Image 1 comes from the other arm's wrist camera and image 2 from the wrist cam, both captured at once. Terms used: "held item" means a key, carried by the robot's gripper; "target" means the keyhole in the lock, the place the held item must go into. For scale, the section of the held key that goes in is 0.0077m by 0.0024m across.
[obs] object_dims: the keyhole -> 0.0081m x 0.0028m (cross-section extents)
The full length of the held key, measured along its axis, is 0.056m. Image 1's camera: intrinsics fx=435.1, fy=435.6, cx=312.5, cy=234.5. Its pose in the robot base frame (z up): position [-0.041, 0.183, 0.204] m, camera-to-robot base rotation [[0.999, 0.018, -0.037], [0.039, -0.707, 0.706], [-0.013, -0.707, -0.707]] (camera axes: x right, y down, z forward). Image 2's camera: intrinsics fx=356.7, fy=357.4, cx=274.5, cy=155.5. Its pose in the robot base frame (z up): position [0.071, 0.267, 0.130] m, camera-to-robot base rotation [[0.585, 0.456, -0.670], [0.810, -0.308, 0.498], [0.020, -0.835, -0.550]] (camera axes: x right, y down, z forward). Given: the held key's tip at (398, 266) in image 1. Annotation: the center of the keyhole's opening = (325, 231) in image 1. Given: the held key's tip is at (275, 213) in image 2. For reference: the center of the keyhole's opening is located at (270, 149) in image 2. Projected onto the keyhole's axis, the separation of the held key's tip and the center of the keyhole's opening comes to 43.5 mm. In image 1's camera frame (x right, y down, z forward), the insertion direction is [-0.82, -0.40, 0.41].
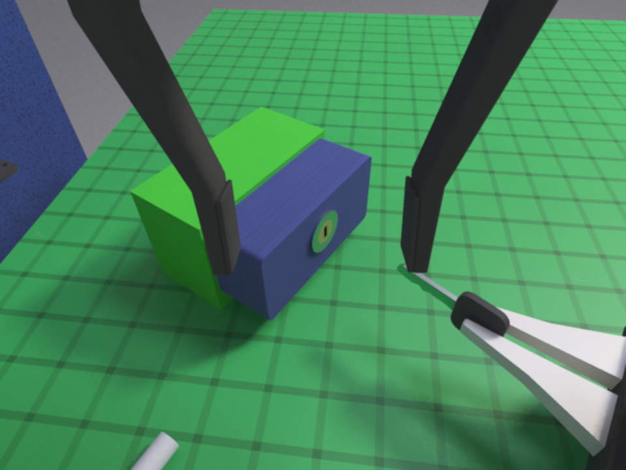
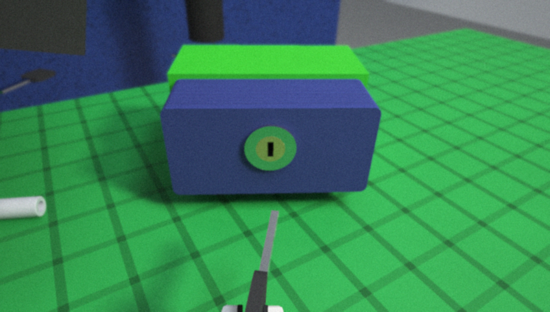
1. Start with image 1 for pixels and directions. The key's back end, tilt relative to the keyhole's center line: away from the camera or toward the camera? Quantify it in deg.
Toward, 7°
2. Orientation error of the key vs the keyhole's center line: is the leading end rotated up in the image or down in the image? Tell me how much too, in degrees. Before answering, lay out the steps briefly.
Leading end at (398, 266)
50 mm back along its center line: (490, 328)
If it were straight, that would be at (499, 315)
The difference has a component of 15.8 px down in the image
At about 2.27 px/mm, that's 15.8 / 2.27 = 7.0 mm
Its back end leans asin(7.0 / 50) = 8° that way, so its leading end points up in the image
Final answer: Up, 8°
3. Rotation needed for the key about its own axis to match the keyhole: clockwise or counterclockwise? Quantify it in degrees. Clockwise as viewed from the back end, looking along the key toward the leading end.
Counterclockwise, 2°
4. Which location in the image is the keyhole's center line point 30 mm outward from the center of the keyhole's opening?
(374, 255)
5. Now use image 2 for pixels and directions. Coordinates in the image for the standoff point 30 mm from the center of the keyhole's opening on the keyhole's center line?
(273, 189)
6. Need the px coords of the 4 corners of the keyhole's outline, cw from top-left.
(267, 141), (273, 141), (273, 156), (267, 156)
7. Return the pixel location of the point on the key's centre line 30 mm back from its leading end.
(262, 281)
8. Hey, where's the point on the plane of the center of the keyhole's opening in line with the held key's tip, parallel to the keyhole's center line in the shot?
(270, 149)
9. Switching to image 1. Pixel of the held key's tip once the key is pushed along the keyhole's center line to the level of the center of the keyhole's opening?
(325, 231)
